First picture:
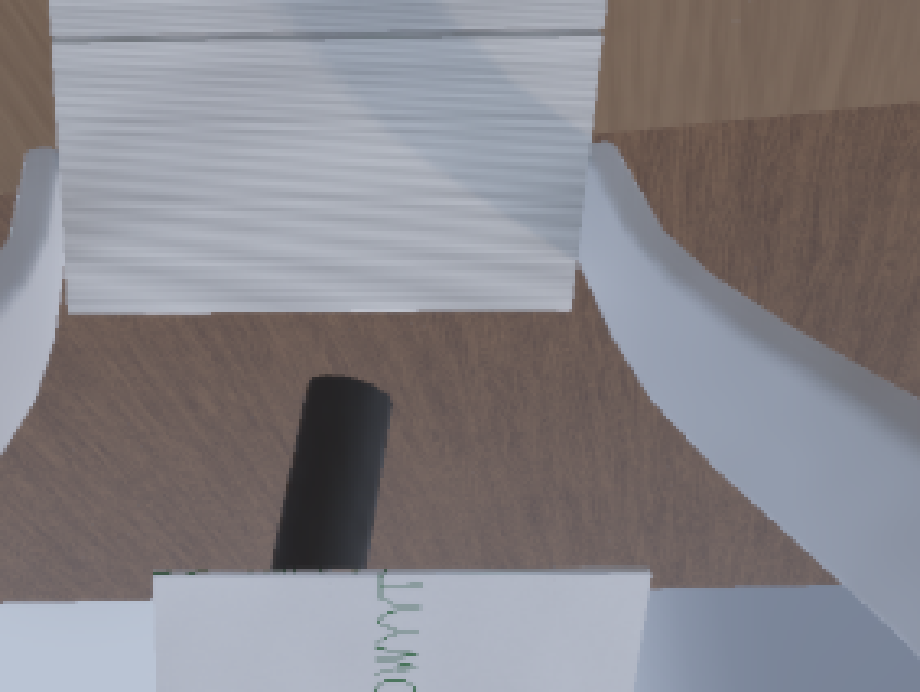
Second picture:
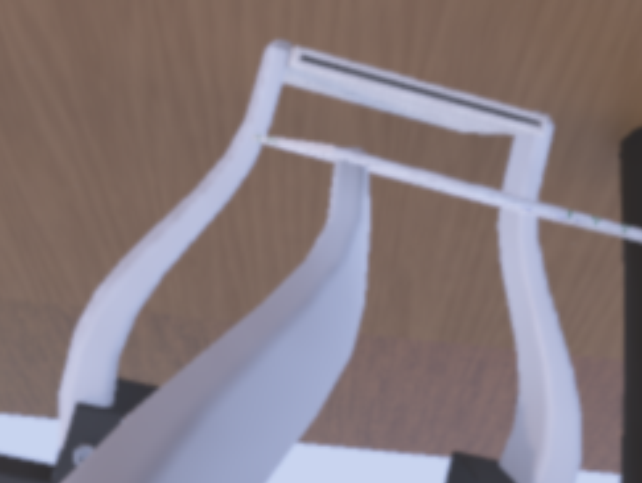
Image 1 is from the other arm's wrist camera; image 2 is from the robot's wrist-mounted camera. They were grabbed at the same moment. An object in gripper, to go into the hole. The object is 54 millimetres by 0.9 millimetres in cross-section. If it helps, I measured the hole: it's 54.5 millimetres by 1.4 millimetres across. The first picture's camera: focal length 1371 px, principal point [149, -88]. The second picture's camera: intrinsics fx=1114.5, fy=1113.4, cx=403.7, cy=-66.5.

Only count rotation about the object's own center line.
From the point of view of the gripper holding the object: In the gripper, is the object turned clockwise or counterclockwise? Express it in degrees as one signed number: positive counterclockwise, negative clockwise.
-15.9

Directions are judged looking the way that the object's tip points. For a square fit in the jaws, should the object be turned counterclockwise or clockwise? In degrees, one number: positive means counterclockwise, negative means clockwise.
15.9

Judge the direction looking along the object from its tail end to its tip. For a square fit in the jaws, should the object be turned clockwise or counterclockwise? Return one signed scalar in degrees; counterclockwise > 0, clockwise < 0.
15.9
